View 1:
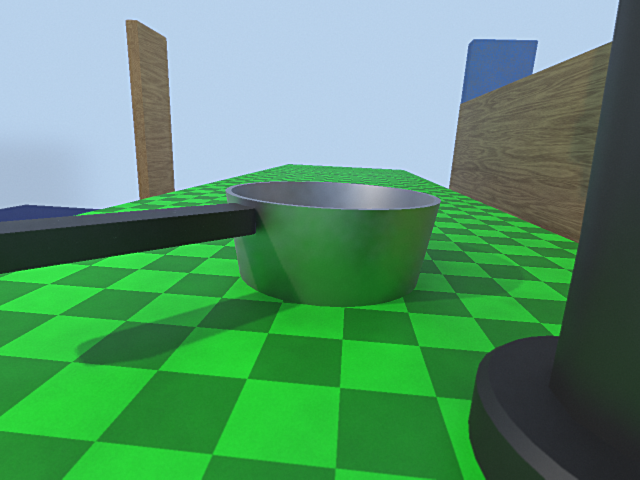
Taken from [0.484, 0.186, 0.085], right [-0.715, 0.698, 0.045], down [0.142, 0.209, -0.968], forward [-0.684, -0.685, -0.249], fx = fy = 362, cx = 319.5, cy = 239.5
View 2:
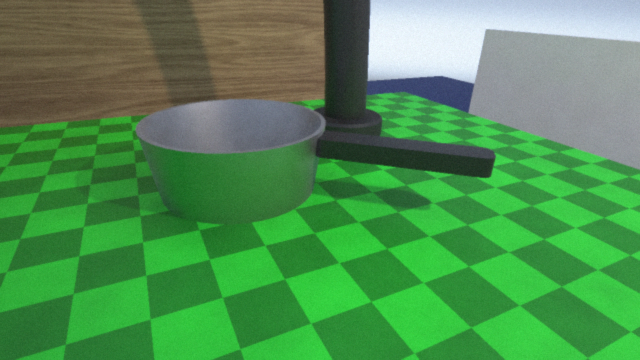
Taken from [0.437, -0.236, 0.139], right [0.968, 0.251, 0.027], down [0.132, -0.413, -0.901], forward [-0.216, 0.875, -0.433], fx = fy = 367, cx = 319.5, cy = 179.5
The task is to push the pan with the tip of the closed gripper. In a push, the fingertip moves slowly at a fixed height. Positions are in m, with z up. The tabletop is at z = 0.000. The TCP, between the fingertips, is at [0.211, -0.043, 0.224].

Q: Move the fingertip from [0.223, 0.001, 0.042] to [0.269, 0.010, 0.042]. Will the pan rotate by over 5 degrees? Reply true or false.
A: false
